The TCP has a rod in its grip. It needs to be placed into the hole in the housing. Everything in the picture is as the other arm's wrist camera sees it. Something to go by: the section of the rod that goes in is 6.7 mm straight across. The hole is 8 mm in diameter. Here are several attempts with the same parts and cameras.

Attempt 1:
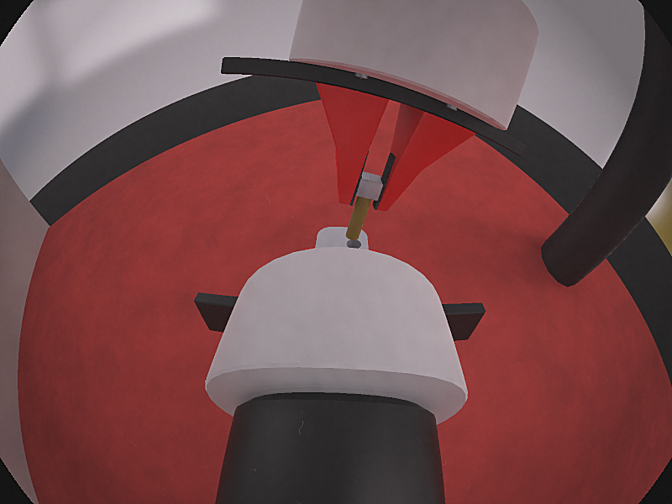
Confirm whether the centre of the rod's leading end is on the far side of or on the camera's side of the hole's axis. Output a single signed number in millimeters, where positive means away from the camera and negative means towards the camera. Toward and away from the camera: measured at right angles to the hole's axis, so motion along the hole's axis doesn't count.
-3.5
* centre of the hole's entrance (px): (353, 244)
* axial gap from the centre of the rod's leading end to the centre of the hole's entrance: 7.9 mm

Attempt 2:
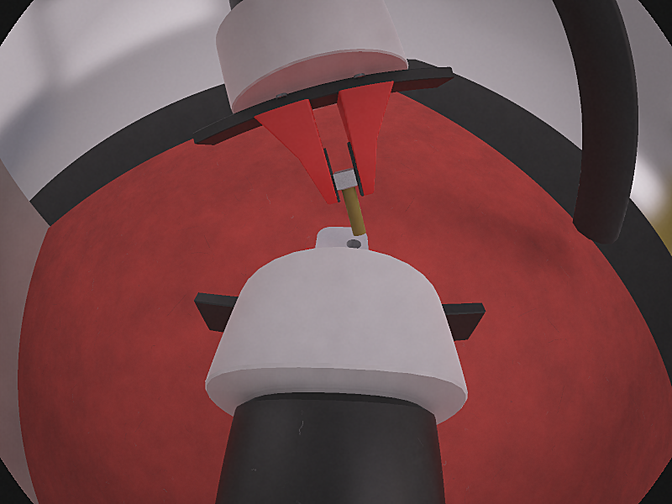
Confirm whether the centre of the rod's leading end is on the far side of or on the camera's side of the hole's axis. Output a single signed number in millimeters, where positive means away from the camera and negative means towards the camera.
-0.9
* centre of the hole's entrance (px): (353, 244)
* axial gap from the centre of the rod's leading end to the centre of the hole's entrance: 7.9 mm

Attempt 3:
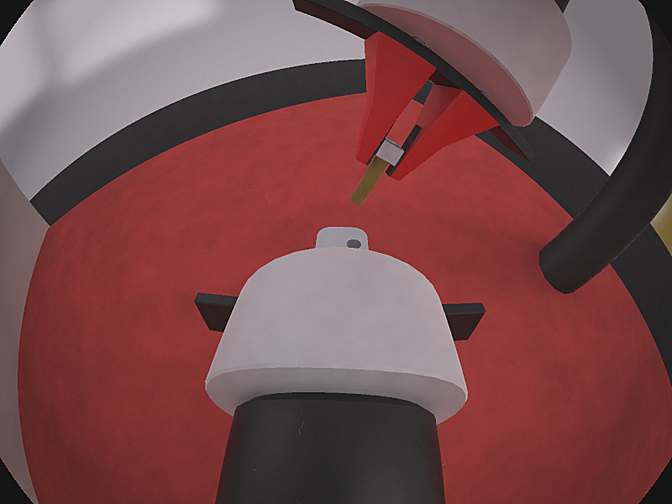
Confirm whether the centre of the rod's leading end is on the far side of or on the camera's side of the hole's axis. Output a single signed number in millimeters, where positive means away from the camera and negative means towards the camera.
1.3
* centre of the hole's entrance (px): (353, 244)
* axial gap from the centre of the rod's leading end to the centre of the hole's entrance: 25.2 mm

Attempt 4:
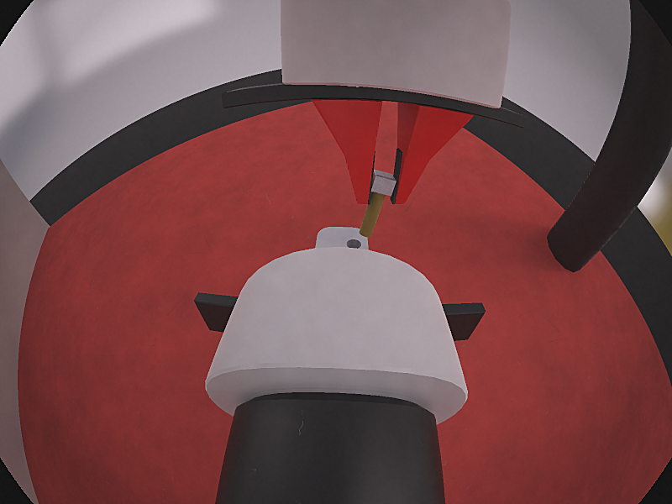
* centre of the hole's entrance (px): (353, 244)
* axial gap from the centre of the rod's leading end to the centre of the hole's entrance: 7.0 mm

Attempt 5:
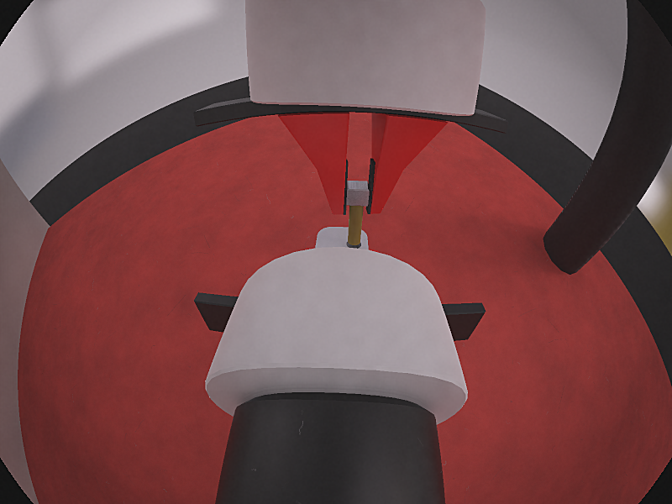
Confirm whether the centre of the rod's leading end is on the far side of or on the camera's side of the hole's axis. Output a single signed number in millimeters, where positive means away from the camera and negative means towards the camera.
0.0
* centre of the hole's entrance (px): (353, 244)
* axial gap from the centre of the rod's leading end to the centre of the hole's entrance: 1.9 mm

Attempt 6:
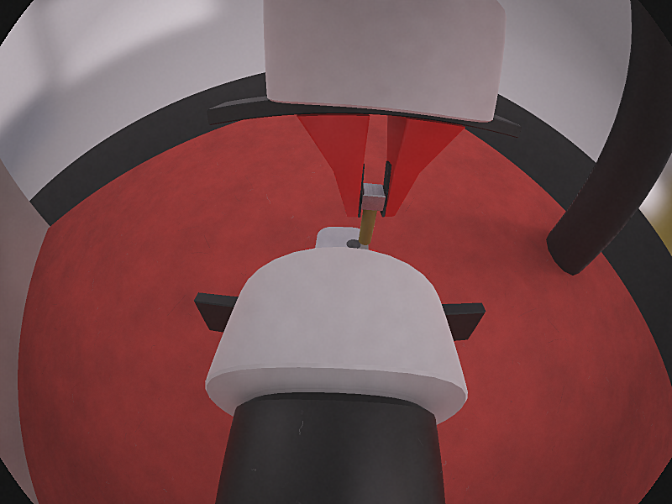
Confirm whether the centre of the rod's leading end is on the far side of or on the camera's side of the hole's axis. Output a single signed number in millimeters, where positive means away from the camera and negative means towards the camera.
1.3
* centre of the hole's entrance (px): (353, 244)
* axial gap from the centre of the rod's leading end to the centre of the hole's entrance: 2.0 mm

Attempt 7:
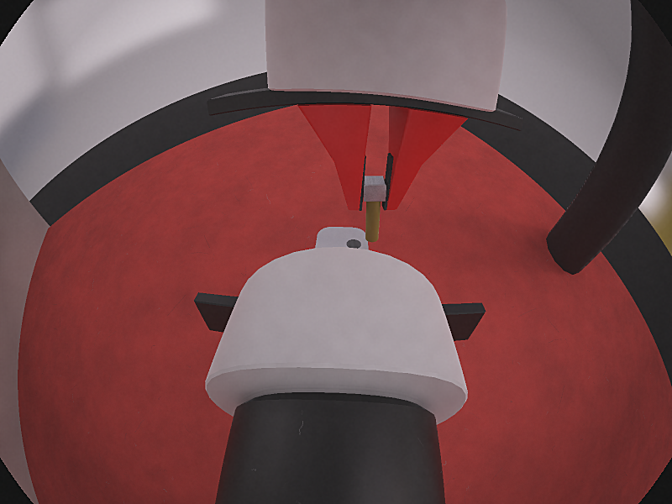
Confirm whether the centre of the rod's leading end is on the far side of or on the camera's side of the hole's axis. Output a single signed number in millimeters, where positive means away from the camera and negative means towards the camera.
0.0
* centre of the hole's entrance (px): (353, 244)
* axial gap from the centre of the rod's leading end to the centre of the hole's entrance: 5.2 mm

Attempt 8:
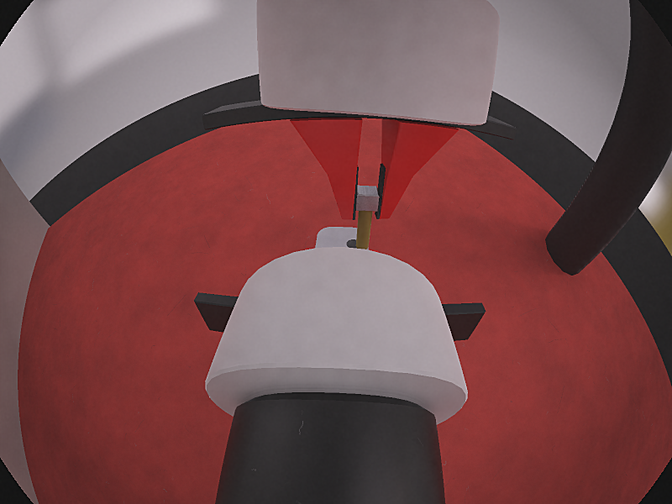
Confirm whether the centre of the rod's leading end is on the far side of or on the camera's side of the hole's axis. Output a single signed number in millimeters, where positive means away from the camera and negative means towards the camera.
-1.0
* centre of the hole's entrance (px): (353, 244)
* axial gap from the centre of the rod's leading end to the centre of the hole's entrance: 0.2 mm
